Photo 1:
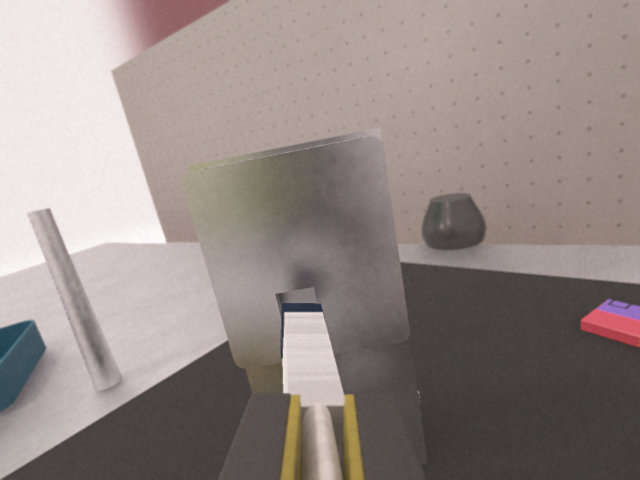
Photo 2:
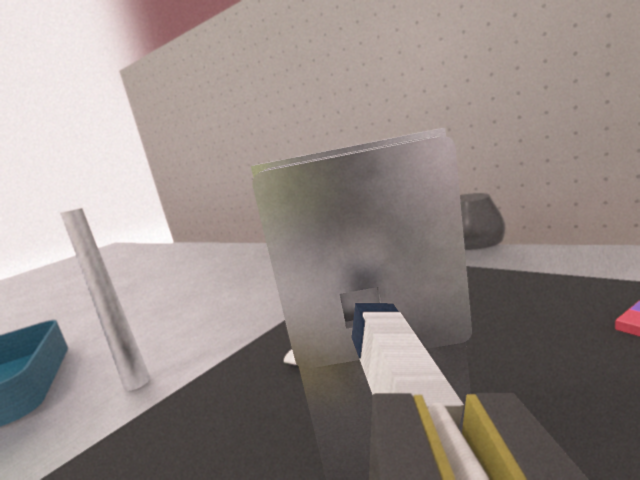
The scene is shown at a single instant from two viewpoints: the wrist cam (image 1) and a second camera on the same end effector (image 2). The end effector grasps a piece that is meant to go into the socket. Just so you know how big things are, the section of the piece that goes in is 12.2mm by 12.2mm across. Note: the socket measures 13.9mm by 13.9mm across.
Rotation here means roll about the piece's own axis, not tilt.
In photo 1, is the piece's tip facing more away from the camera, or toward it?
away
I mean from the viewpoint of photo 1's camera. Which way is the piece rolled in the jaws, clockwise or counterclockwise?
clockwise
